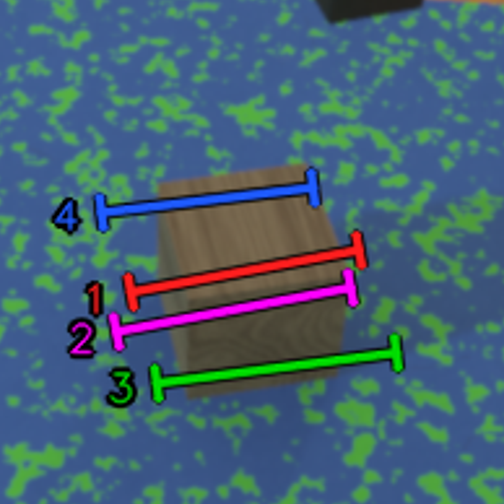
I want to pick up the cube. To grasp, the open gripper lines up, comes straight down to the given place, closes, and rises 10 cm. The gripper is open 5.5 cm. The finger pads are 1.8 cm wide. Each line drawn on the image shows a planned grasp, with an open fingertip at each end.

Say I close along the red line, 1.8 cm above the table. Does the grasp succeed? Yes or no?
Yes
